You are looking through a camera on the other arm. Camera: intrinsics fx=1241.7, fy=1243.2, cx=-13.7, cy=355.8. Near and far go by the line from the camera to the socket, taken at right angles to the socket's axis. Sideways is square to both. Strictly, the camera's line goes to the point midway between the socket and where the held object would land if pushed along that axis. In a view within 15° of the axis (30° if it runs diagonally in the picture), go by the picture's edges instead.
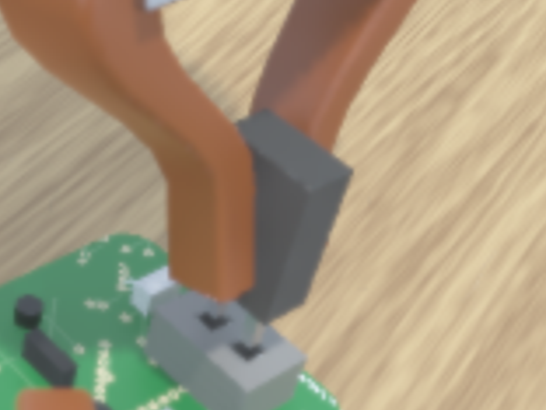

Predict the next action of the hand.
It's lined up and straight, so slide it straight in.
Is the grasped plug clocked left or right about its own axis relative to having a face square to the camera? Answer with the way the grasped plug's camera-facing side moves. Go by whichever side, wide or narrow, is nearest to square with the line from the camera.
left
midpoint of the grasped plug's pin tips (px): [231, 325]
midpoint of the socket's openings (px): [230, 332]
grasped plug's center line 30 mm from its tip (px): [278, 179]
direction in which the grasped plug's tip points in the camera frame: [-0.08, 0.69, 0.72]
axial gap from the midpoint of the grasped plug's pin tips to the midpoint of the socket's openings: 1.6 mm
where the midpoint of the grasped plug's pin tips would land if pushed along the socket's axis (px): [229, 332]
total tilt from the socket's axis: 0 deg
